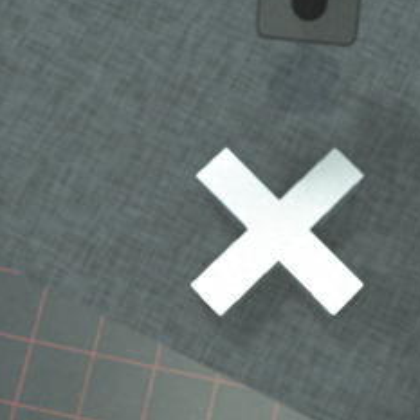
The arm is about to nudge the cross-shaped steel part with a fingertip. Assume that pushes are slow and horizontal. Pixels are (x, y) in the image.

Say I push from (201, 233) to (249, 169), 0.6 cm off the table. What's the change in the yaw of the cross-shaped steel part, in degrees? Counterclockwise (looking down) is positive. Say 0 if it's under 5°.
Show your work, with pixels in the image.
In the image, it goes mostly up.
The center of mass is at (278, 234).
The push's line passes left of the center of mass.
Pushing up, left of the center of mass, turns it clockwise.
Answer: -37
